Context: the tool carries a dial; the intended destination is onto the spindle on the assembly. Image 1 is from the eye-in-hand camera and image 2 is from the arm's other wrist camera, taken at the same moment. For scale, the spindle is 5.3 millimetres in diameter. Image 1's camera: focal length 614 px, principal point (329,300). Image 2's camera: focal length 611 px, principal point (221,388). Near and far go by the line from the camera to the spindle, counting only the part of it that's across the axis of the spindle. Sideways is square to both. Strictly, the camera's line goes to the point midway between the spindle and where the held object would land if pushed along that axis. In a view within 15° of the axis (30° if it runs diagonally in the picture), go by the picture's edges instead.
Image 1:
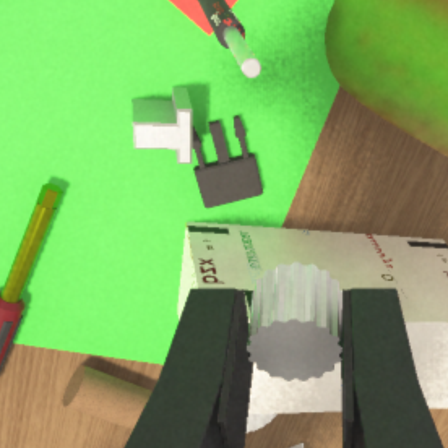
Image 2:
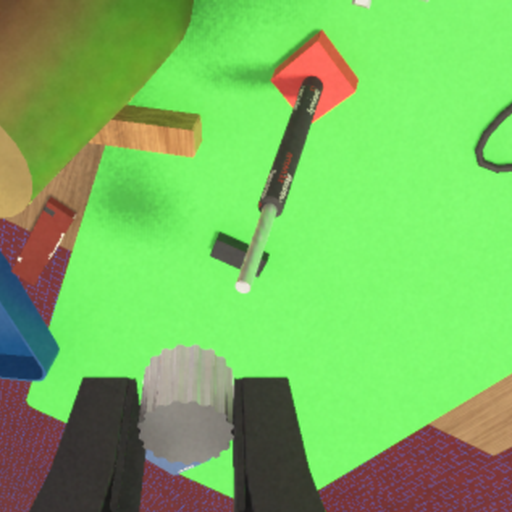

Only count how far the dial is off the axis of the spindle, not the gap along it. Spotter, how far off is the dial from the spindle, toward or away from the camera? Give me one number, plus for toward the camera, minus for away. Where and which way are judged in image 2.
+33.3 mm
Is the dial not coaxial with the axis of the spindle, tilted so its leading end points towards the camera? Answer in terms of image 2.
no
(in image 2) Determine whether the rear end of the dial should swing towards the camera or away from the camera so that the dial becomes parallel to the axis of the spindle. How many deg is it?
away, 13°
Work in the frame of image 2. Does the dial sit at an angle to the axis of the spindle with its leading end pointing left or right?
left
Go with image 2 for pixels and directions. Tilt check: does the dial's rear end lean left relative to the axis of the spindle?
no
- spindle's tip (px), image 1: (251,68)
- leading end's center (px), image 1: (297,295)
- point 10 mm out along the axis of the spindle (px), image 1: (257,78)
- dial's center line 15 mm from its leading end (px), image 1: (295,345)
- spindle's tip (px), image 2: (242,288)
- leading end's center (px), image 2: (189,377)
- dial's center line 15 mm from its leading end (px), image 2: (186,427)
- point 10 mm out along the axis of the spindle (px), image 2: (234,310)
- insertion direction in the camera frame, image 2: [0.26, -0.79, 0.56]
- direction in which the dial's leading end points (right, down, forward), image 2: [0.00, -0.71, 0.71]
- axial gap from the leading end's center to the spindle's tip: 63.1 mm
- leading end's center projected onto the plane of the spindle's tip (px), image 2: (253,205)
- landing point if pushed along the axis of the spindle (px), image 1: (252,181)
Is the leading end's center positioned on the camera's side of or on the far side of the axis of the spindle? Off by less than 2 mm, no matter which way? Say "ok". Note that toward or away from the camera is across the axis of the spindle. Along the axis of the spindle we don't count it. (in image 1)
far side
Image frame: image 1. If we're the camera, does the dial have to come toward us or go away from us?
toward us
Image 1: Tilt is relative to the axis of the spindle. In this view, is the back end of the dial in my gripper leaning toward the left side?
Yes
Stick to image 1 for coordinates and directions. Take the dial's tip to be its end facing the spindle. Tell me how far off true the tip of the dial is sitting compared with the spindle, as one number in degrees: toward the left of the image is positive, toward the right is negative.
-17°
